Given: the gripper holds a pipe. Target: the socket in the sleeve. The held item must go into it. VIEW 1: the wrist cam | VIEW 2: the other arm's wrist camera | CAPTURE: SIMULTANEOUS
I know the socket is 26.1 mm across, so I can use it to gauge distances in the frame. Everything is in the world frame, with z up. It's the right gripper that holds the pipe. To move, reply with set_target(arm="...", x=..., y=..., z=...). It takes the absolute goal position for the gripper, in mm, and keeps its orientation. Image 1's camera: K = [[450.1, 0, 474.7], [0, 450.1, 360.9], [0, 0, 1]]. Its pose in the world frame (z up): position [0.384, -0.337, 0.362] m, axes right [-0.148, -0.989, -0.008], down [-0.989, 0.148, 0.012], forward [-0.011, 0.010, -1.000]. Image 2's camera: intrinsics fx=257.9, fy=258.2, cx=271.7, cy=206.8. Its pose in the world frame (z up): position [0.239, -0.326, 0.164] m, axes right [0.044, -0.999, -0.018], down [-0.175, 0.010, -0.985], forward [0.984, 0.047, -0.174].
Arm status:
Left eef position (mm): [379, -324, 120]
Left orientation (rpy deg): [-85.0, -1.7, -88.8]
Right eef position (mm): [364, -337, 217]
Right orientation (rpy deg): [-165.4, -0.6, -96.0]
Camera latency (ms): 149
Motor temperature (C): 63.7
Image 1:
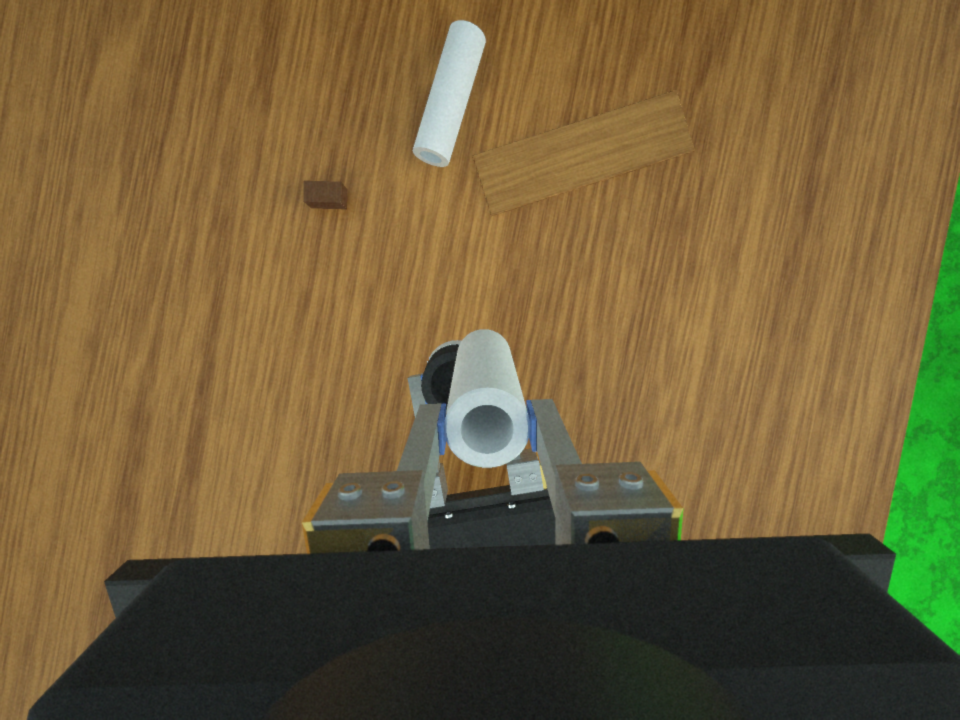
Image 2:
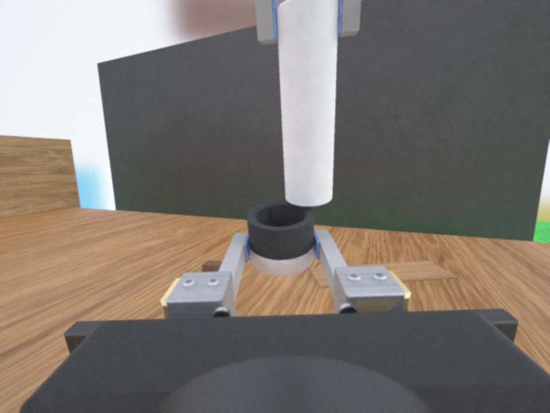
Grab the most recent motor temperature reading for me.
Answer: 63.7 C
